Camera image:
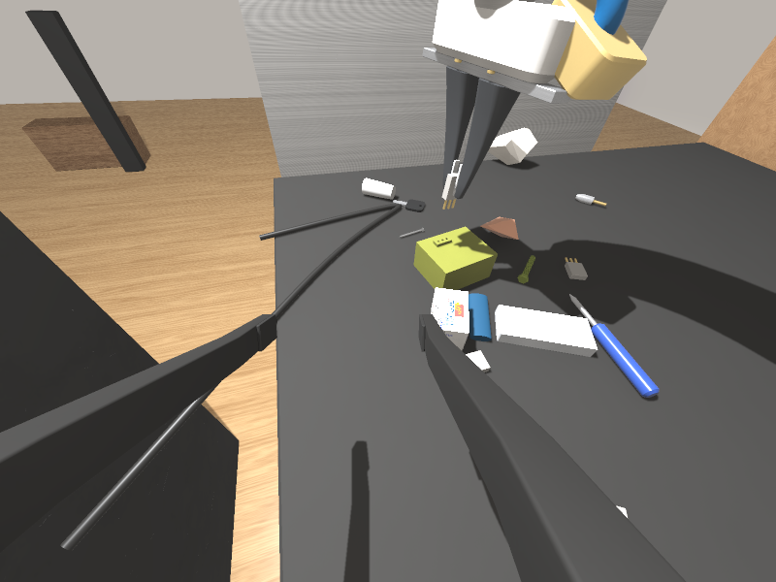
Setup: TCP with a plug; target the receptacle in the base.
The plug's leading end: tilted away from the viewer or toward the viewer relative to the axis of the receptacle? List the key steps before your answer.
If it were straight, the plug would be seen about 60° from end-on
It's seen about 65° from end-on
Its tail end leans 65 - 60 = 5° away from the viewer, so its leading end points toward the viewer
Answer: toward
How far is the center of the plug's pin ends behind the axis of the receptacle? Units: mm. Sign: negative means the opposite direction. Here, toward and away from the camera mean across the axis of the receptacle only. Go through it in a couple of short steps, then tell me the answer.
Leading end at [448, 208], receptacle at [442, 239]
Gap along the axis ≈ 36.0 mm
Pushed straight in, it lands at [442, 240]
Its miss has a component of 0.4 px toward the viewer
Scale that way ≈ 0.6 px/mm
Offset = 0.4 / 0.6 = 0.7 mm
Answer: -0.7
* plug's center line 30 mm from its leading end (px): [457, 176]
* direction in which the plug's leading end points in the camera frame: [-0.14, 0.73, 0.67]
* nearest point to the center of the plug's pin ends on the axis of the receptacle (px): [449, 208]
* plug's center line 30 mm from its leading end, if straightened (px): [454, 176]
